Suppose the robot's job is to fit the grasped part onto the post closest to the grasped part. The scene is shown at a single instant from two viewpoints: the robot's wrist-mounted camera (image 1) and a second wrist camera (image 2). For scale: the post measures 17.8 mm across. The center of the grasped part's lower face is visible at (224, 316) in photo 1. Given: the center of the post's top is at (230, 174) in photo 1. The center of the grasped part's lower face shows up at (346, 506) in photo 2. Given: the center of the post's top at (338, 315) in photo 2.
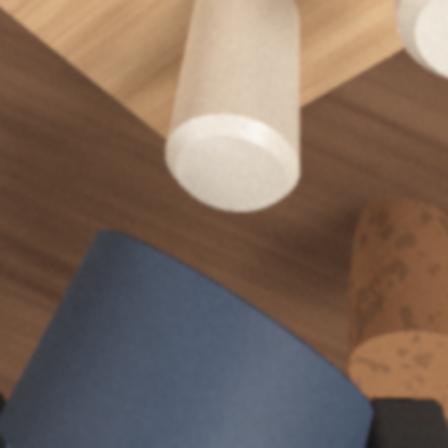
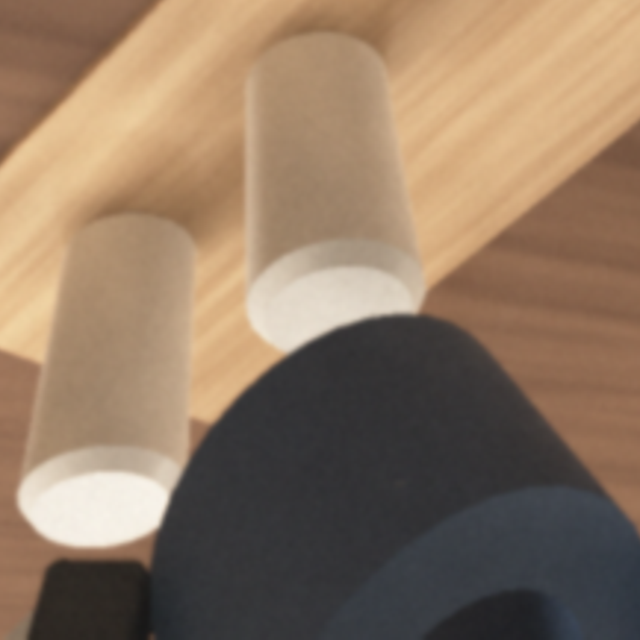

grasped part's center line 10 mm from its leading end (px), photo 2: (403, 617)
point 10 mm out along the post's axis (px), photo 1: (222, 251)
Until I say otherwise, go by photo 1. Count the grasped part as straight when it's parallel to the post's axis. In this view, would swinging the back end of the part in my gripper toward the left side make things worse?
Yes
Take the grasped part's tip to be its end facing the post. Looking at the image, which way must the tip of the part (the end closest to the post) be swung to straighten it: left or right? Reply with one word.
left
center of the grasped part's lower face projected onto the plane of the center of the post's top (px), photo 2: (329, 311)
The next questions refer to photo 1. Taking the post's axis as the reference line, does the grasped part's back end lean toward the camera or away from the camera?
away
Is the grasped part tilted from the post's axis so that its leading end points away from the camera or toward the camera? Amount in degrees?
toward, 20 degrees
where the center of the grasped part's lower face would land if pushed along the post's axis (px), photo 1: (236, 179)
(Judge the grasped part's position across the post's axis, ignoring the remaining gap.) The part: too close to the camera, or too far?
Too far
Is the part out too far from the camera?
Yes
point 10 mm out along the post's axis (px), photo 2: (349, 425)
